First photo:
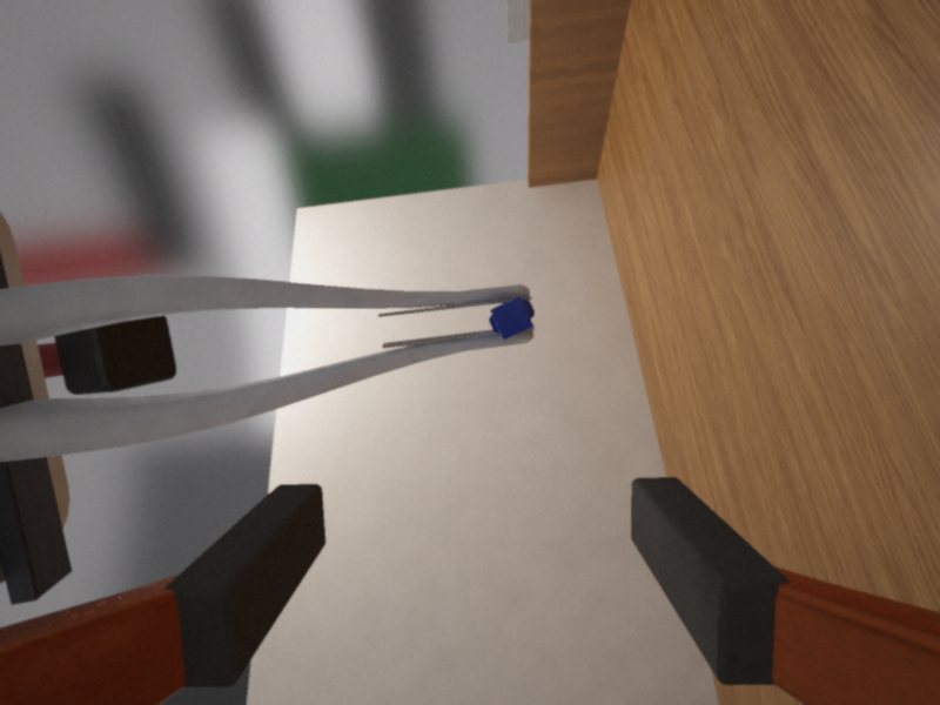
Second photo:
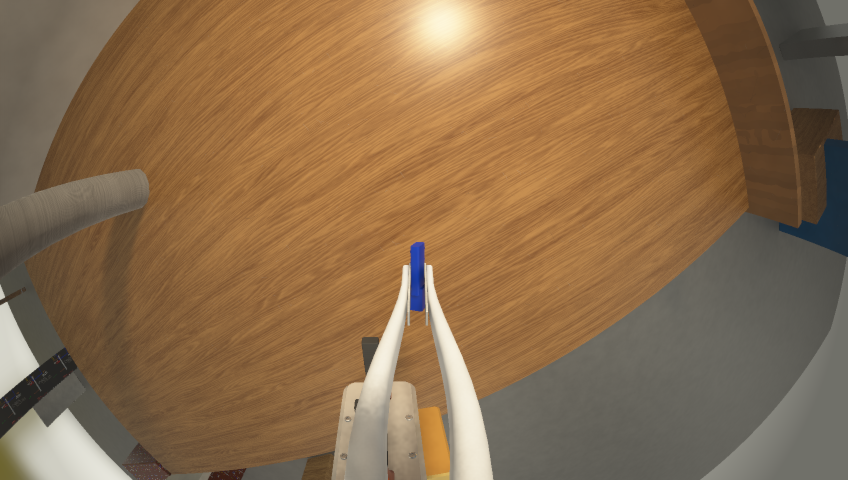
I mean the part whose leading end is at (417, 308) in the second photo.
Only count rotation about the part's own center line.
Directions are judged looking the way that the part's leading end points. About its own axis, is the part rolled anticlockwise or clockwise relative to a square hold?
clockwise
